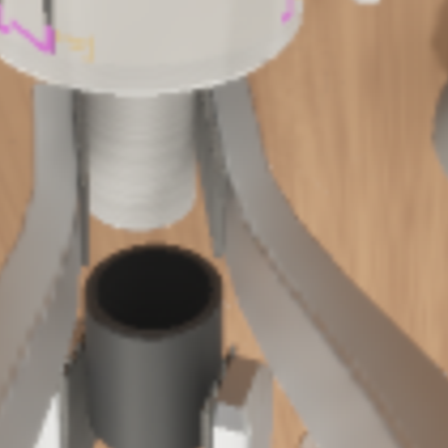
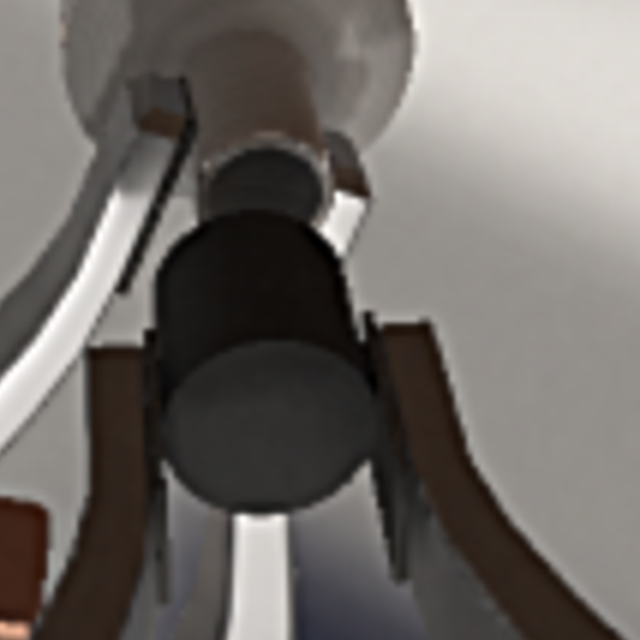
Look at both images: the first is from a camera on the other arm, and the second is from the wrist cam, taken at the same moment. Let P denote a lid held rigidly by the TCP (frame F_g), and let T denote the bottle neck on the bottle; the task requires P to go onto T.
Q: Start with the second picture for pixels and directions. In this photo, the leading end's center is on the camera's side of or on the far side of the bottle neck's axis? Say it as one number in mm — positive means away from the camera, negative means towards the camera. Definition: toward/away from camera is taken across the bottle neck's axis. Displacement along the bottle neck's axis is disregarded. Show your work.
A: The second picture: leading end at (249, 291), bottle neck at (264, 197)
The first picture: leading end at (153, 288), bottle neck at (139, 196)
Let g be the gap along the axis, d the offset away from the second picture's camera, and s the offset to the right in the second picture
s ≈ -2.7 mm
In the second picture it looks 7.7 mm out along the axis: 0.56 g + 0.83 d + 0.01 s = 7.7
In the first picture it looks 10.7 mm out along the axis: 0.81 g + 0.53 d - 0.26 s = 10.7
Solving: g = 11.2 mm, d = 1.8 mm
=> 1.8
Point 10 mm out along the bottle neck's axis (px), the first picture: (140, 265)
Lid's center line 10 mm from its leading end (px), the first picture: (155, 353)
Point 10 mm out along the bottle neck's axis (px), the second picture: (275, 261)
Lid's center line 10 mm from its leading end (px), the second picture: (259, 361)
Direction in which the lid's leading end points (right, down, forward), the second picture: [-0.11, -0.41, 0.91]
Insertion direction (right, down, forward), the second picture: [-0.12, -0.44, 0.89]
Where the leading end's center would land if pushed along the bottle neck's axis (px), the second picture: (238, 217)
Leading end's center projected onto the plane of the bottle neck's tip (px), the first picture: (153, 210)
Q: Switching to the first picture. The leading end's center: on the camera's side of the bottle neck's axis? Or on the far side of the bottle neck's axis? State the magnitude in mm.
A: 2.7 mm to the camera's side
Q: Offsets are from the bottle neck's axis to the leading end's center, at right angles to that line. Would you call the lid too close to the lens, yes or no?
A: Yes
